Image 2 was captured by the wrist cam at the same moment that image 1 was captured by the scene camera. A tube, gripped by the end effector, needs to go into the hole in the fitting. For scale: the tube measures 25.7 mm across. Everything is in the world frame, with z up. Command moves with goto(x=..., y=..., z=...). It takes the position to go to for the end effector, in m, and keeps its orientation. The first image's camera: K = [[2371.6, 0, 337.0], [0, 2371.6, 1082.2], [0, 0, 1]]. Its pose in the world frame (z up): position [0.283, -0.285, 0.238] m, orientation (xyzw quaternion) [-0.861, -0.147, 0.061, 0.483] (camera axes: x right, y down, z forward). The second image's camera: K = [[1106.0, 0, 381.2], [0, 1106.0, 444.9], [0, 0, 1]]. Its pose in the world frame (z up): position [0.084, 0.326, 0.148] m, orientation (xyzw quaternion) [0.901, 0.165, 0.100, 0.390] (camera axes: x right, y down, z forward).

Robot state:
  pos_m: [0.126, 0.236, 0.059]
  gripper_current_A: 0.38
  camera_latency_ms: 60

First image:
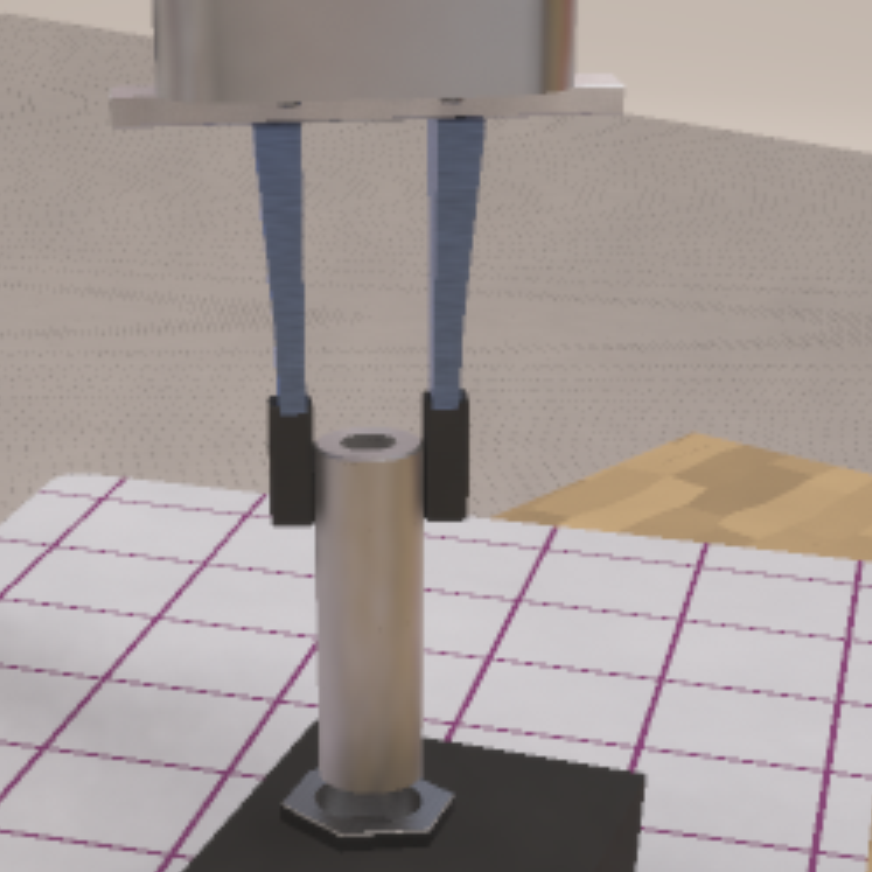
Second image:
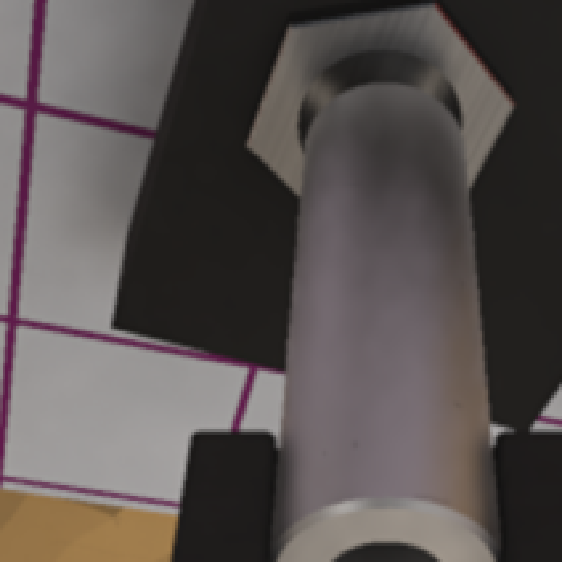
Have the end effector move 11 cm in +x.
goto(x=0.236, y=0.236, z=0.059)
